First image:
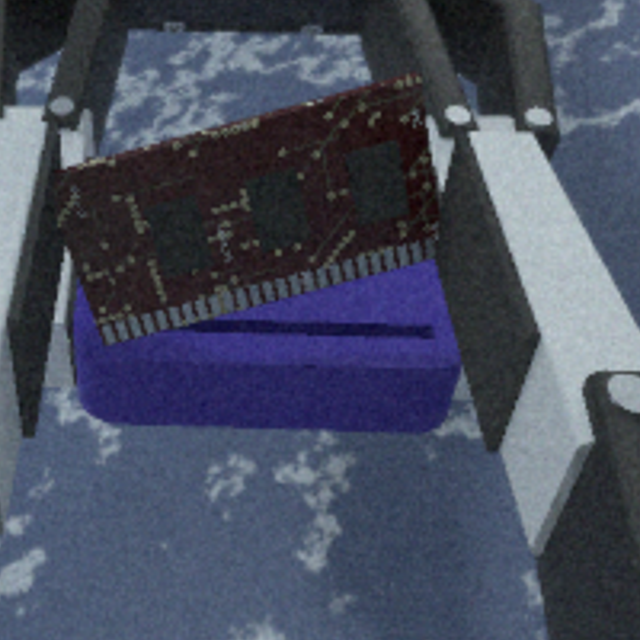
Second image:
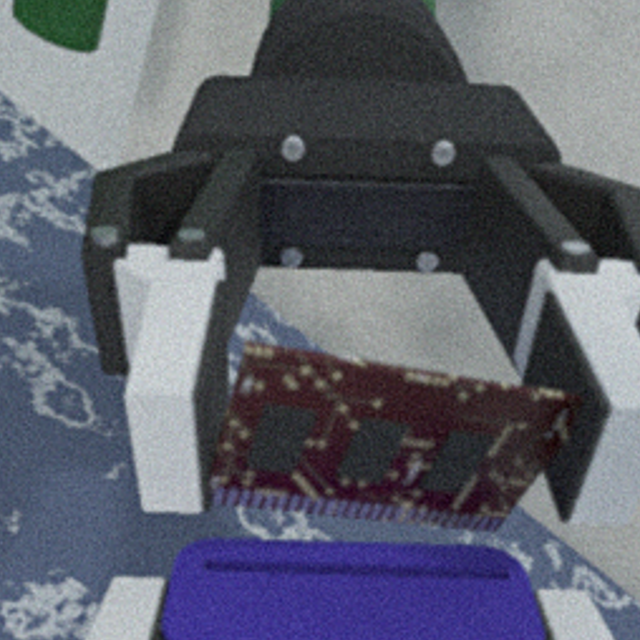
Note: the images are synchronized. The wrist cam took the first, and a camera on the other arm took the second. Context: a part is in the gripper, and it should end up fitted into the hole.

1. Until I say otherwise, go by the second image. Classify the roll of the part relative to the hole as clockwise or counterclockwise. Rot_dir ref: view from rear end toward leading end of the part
counterclockwise
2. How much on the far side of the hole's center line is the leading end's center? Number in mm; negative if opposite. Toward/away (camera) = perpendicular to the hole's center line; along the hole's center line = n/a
2.9
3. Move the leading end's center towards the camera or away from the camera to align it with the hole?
towards
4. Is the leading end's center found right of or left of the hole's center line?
left
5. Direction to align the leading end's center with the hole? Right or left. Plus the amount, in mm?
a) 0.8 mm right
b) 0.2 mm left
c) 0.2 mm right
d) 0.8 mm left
a
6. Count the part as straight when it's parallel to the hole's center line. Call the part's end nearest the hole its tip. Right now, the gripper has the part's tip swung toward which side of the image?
Left
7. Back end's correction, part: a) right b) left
b
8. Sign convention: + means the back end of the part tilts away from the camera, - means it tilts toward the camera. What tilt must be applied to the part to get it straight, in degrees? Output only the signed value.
+6
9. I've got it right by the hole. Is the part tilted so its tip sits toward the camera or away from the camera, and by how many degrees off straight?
Tip away from the camera, 6°
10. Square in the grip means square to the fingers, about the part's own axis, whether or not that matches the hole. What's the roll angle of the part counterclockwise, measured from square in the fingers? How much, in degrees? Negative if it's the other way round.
8
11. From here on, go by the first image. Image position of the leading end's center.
x=272, y=299
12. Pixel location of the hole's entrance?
x=264, y=327
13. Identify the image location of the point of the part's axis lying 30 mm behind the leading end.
x=228, y=126
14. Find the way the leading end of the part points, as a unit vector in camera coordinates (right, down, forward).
[0.25, 0.84, 0.48]
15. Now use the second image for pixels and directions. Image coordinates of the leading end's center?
x=357, y=515
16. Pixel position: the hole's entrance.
x=355, y=569
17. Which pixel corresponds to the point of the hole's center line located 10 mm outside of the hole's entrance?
x=360, y=526
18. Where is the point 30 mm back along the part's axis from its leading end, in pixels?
x=431, y=374
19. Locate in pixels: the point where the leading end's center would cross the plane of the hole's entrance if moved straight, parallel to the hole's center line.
x=352, y=557
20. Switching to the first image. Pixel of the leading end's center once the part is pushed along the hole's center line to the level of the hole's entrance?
x=268, y=342
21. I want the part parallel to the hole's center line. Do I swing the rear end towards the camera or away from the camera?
towards
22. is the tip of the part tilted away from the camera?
no
